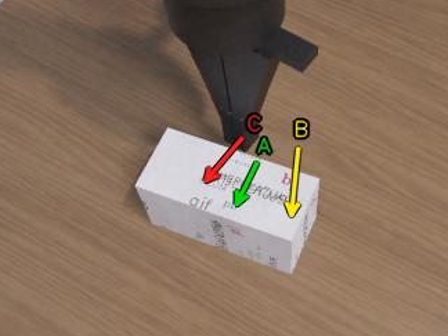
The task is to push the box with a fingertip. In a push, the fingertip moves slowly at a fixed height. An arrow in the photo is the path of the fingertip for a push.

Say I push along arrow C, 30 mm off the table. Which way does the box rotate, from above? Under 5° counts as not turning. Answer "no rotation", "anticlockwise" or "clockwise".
anticlockwise
